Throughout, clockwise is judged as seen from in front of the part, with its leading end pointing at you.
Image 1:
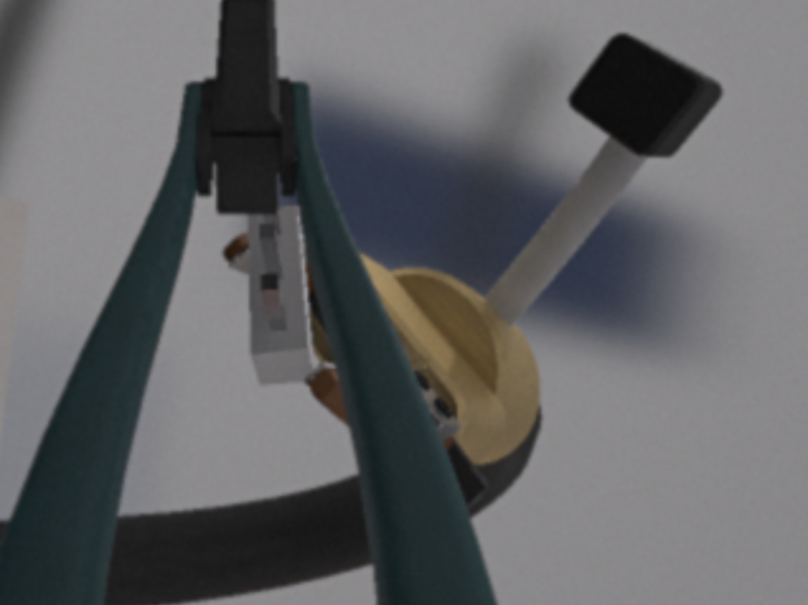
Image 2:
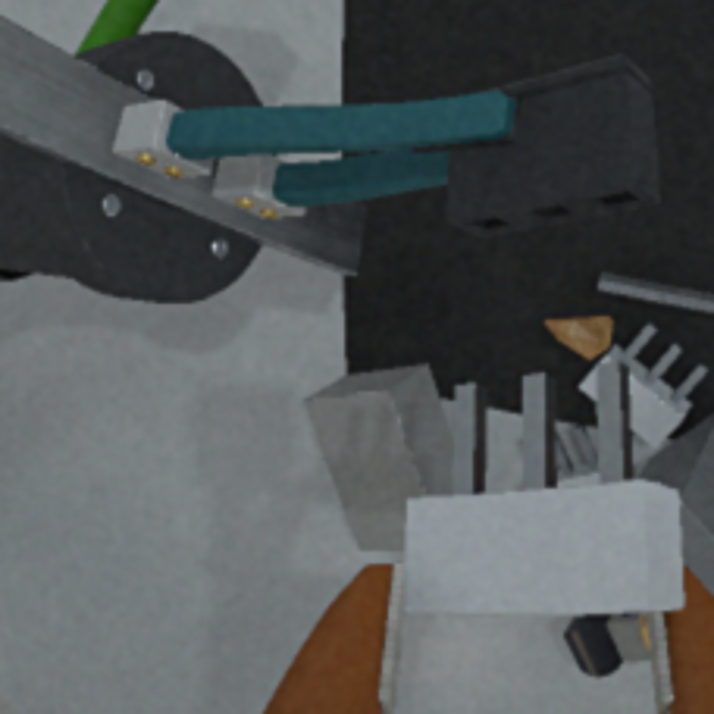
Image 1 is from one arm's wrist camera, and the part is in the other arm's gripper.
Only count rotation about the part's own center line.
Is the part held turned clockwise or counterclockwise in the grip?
clockwise
